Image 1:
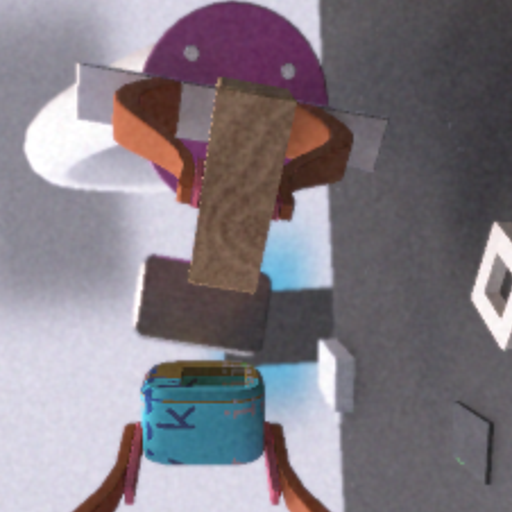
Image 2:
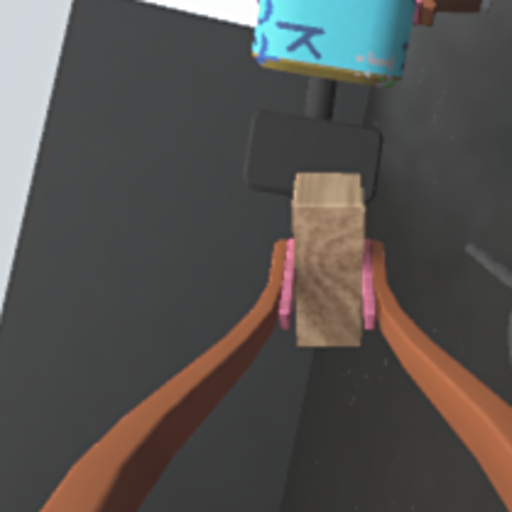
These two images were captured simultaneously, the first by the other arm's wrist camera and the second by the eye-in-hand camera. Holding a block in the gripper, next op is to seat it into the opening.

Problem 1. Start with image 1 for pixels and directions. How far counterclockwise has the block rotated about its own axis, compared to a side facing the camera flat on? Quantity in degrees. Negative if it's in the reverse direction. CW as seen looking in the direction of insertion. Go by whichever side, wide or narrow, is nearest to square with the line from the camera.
4
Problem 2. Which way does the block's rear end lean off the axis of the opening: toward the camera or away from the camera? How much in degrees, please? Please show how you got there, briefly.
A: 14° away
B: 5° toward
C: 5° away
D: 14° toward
If it were straight, the block would be seen about 82° from end-on
It's seen about 68° from end-on
Its rear end leans 82 - 68 = 14° toward the camera, so its leading end points away from the camera
Final answer: D
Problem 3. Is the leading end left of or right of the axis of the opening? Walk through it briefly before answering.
Leading end at (221, 276), opening at (213, 375)
Gap along the axis ≈ 24.2 mm
Pushed straight in, it lands at (221, 375)
Its miss has a component of 7.4 px right
Scale that way ≈ 4.08 px/mm
Offset = 7.4 / 4.08 = 1.8 mm
Final answer: Right
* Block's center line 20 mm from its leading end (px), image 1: (237, 188)
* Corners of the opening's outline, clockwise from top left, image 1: (182, 366), (244, 366), (248, 386), (179, 386)
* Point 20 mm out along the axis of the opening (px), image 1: (213, 294)
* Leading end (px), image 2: (328, 187)
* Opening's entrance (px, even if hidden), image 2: (338, 75)
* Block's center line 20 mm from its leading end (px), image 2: (329, 262)
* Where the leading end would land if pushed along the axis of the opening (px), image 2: (347, 77)
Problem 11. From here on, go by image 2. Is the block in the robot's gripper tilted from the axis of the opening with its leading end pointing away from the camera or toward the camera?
Toward
